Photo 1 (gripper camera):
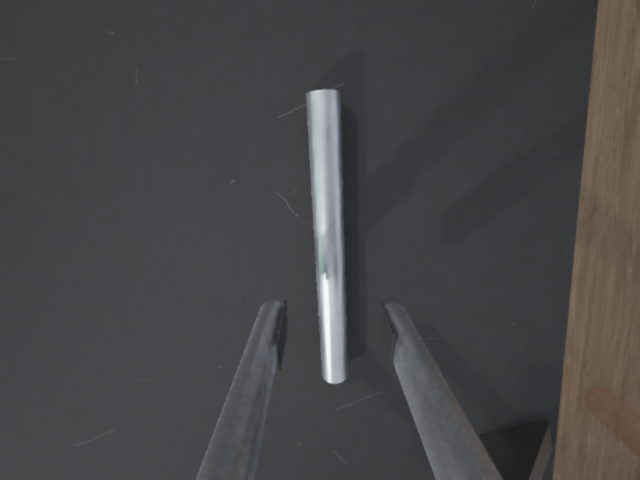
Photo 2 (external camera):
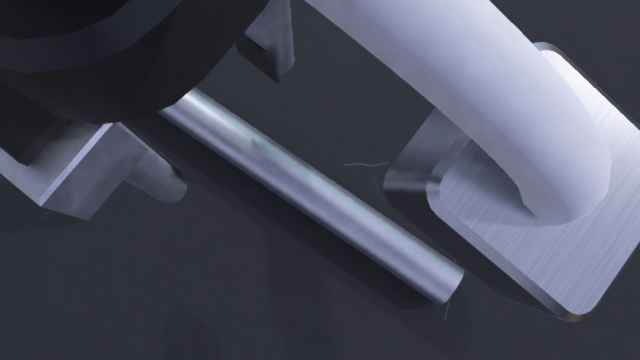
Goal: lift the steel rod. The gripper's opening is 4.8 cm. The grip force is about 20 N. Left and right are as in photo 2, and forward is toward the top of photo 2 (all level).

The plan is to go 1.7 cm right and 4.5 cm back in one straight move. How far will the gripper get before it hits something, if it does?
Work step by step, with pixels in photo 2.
Path of the gripper's tip: (217, 116) to (260, 236)
Height above the table: 3.7 cm to 3.7 cm
Nothing is in the way.
Answer: All the way
